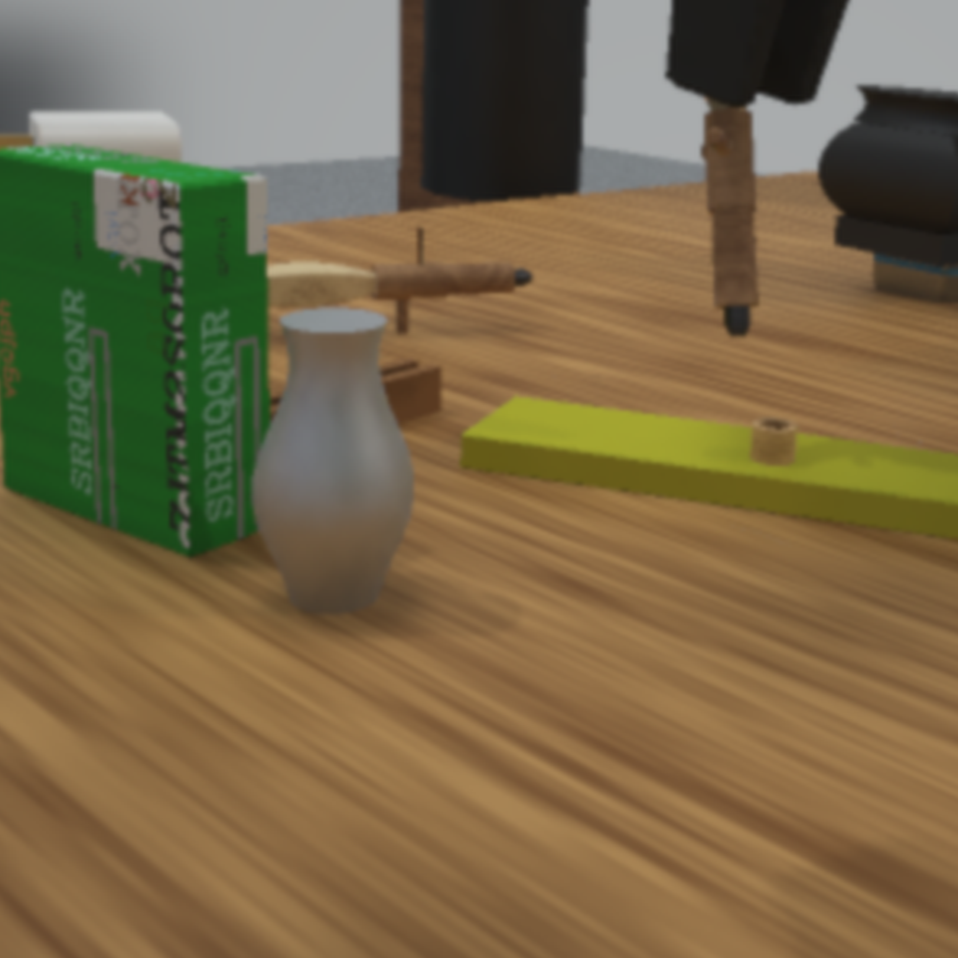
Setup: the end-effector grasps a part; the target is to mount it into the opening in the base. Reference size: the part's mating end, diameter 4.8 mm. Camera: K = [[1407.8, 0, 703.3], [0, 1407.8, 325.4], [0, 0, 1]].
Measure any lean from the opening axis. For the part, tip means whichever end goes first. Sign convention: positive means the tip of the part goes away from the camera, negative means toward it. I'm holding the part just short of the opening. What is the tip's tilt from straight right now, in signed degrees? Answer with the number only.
-20.2
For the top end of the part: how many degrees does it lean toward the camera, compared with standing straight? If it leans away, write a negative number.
-20.2°
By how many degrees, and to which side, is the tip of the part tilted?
6.7° to the right
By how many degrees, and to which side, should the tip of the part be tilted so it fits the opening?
6.7° to the left
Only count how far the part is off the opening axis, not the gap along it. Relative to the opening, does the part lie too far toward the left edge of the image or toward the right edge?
It lies too far toward the left edge.
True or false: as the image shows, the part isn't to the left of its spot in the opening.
False
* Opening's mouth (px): (774,424)
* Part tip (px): (738,336)
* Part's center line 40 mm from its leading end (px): (727,117)
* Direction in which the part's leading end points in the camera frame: [0.04, 0.99, -0.12]
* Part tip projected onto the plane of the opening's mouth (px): (732,417)
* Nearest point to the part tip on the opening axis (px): (780,342)
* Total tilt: 21.2°
